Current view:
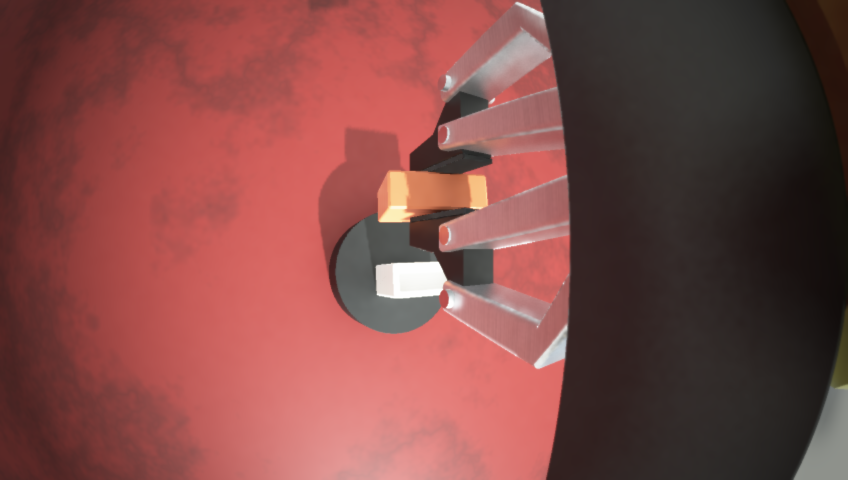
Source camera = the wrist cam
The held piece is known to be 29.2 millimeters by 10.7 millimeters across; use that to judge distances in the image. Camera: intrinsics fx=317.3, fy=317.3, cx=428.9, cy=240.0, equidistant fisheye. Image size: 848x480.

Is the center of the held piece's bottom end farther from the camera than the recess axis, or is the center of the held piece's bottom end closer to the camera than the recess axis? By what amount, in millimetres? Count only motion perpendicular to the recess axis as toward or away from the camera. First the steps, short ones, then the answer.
Leading end at (419, 206), recess at (426, 279)
Gap along the axis ≈ 45.3 mm
Pushed straight in, it lands at (378, 225)
Its miss has a component of 38.9 px closer to the camera
Scale that way ≈ 1.89 px/mm
Offset = 38.9 / 1.89 = 20.6 mm
Answer: Closer, 20.6 mm
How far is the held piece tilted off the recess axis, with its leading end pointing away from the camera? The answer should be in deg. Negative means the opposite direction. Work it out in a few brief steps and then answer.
Leading end at (419, 206)
20 mm back along its center line: (437, 192)
If it were straight, that would be at (449, 193)
The difference has a component of 11.7 px closer to the camera
At about 2.94 px/mm, that's 11.7 / 2.94 = 4.0 mm
Its rear end leans asin(4.0 / 20) = 12° that way, so its leading end points farther from the camera
Answer: 12
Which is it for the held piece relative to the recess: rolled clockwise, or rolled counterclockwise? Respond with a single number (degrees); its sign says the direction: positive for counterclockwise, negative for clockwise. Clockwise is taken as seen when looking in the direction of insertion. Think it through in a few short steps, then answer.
Across its leading end, its midline runs from (419, 193) to (420, 220)
Matched to the recess, that would run from (419, 193) to (420, 220)
So it's rolled about 0°
Answer: 0
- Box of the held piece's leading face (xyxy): [379, 192, 458, 220]
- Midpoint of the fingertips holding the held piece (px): (422, 199)
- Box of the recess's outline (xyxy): [398, 266, 452, 292]
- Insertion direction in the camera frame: [-0.46, 0.10, 0.88]
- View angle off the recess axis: 27 degrees
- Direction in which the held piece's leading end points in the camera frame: [-0.28, 0.10, 0.96]
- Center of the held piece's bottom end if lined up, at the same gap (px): (481, 279)
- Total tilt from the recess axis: 12 degrees
